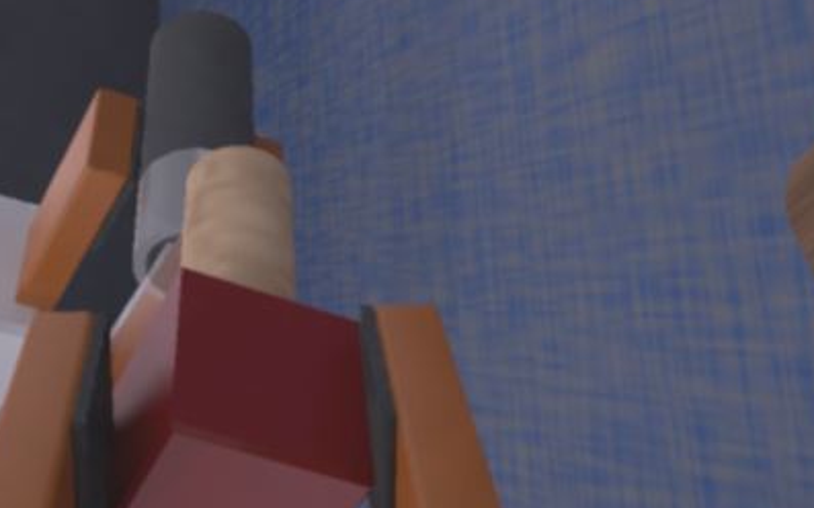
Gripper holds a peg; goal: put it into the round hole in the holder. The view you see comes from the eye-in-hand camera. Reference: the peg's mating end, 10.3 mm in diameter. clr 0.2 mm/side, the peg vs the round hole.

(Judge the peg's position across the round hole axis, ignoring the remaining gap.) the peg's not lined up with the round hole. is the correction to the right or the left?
to the left
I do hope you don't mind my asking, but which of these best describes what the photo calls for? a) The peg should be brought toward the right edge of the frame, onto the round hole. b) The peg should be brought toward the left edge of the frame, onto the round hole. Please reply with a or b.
b
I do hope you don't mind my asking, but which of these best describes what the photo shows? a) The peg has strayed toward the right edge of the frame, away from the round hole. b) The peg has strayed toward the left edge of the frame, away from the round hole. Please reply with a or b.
a
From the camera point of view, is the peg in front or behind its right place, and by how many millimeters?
In front, 13 mm
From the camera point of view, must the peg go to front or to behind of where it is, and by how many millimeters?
To behind, 13 mm
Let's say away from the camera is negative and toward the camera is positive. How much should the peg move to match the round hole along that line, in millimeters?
-13 mm
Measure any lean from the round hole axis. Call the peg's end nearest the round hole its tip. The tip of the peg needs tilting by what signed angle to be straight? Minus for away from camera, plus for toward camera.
+4°
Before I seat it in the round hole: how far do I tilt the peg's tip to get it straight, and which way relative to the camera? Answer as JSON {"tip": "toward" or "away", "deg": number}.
{"tip": "toward", "deg": 4}
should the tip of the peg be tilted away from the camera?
no
